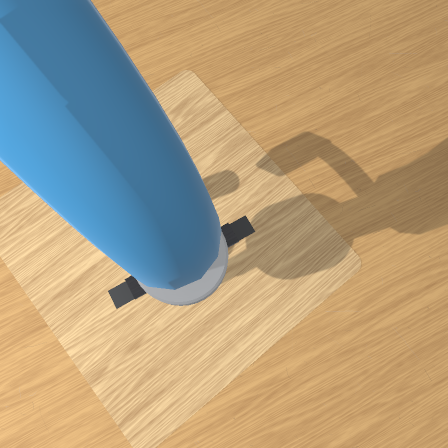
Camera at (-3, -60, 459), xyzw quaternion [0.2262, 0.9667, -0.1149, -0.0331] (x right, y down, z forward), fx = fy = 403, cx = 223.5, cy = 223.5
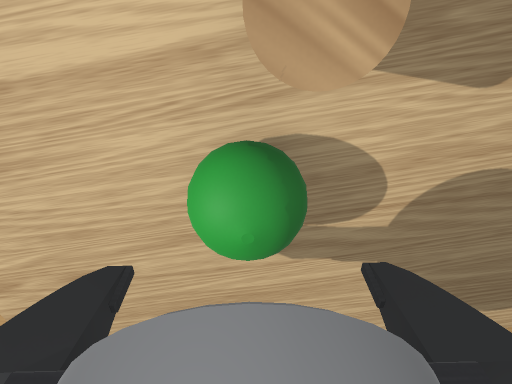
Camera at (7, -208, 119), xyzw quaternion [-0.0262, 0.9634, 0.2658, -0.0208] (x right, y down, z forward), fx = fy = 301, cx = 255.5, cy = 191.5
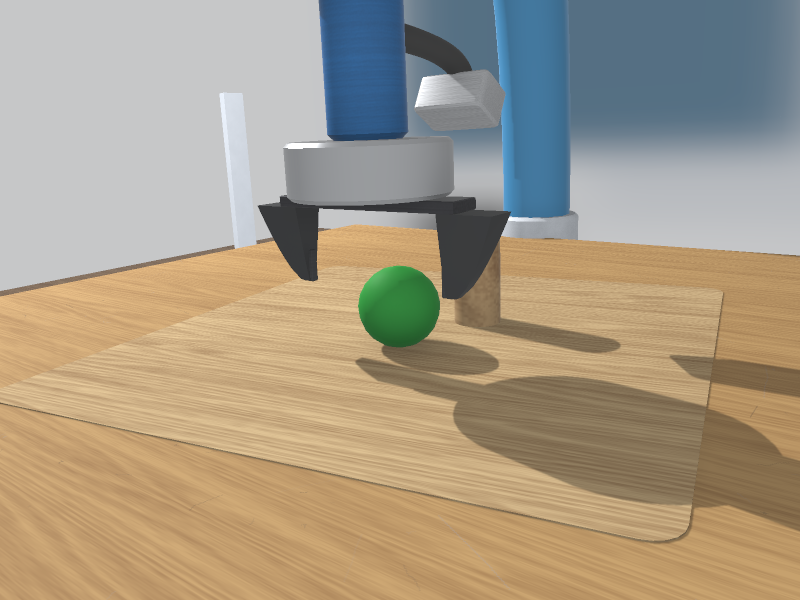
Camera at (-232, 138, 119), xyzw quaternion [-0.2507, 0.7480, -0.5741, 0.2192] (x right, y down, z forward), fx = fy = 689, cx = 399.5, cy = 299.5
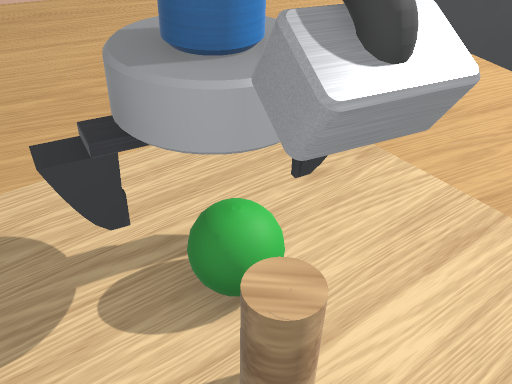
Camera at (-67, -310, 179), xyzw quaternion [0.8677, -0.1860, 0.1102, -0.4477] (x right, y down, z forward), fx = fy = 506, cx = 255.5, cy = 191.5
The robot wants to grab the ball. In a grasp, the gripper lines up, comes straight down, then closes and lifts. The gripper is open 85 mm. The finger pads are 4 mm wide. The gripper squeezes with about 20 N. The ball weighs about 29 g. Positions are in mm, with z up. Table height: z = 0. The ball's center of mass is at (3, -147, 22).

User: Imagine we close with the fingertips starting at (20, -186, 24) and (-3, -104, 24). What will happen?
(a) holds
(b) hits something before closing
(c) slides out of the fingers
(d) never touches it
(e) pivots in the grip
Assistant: a
